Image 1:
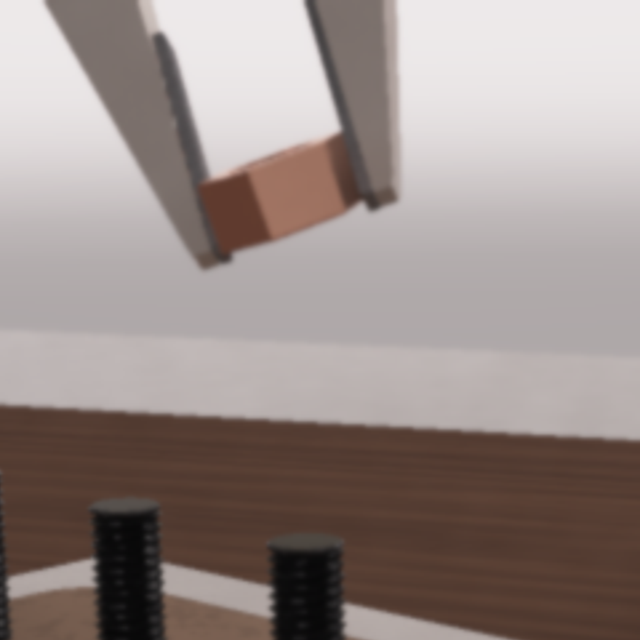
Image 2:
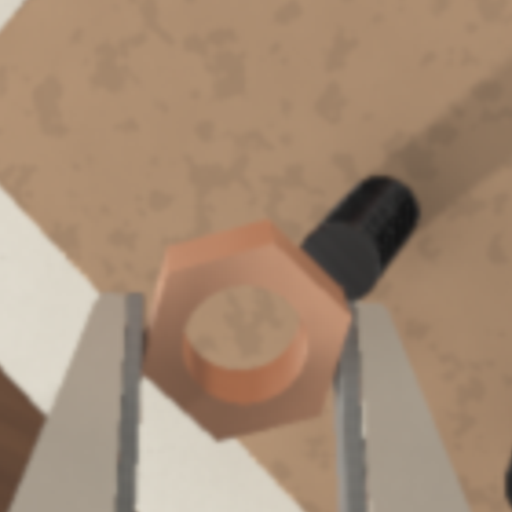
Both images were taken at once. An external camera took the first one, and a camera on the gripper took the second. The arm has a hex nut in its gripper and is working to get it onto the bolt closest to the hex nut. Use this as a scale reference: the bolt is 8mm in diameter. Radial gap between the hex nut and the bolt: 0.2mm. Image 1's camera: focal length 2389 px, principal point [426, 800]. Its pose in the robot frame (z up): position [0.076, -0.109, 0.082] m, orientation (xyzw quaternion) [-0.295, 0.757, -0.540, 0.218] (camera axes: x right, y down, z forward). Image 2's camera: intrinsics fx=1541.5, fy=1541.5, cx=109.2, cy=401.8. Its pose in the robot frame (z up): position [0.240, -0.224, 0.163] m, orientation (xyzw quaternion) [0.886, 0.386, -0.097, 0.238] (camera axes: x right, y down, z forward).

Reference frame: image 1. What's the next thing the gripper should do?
Swing the hex nut's back end 19° to the right, pivoting on its leading end. Shift the hex nut 5.0 mm further from the camera. Then push it straight on.
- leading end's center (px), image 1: [294, 228]
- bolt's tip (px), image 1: [305, 541]
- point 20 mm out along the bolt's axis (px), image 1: [299, 340]
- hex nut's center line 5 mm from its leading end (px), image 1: [276, 176]
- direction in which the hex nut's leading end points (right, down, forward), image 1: [0.33, 0.89, 0.31]
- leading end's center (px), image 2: [241, 314]
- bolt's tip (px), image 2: [337, 264]
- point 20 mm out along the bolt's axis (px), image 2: [280, 332]
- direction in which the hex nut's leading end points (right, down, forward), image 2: [0.04, -0.36, 0.93]
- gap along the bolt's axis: 31.2 mm
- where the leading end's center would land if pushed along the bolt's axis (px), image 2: [339, 211]
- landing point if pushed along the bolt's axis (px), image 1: [304, 552]
